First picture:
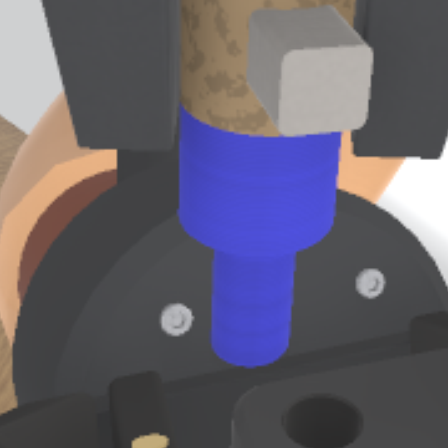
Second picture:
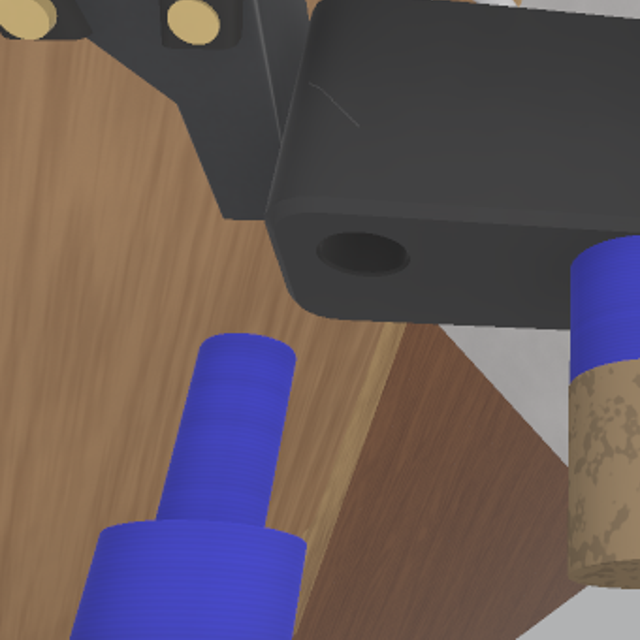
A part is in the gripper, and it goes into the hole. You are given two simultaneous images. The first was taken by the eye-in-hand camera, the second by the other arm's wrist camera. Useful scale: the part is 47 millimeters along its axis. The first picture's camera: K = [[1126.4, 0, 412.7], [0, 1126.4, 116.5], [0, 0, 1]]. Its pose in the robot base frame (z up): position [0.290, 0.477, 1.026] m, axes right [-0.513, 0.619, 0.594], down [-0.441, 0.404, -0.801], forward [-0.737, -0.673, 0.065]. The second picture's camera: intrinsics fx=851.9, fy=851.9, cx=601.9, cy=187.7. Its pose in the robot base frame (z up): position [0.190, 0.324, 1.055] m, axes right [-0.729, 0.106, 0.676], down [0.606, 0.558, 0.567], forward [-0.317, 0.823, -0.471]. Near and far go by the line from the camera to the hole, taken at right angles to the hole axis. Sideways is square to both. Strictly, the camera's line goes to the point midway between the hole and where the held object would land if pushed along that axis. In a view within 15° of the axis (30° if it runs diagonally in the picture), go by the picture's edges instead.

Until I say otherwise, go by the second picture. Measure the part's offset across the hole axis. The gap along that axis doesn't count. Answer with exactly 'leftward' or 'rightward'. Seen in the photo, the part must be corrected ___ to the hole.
rightward
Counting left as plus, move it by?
-9 mm
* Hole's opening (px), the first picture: (322, 420)
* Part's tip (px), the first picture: (249, 342)
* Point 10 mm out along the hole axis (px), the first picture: (329, 352)
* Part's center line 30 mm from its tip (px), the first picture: (263, 94)
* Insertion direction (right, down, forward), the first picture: [-0.11, 0.89, 0.45]
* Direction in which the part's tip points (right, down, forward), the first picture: [-0.11, 0.89, 0.45]
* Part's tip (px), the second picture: (249, 350)
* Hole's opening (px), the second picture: (363, 255)
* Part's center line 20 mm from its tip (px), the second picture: (197, 586)
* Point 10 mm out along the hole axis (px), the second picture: (349, 346)
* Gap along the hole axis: 12 mm
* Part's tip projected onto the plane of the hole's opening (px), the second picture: (273, 241)
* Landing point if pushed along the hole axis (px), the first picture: (245, 424)
